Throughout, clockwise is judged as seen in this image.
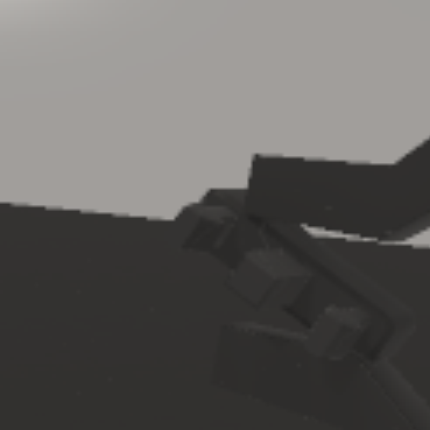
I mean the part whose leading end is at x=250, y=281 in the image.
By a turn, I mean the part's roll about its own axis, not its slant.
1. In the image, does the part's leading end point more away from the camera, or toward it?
toward

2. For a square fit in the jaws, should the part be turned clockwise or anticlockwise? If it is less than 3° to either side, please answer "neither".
anticlockwise
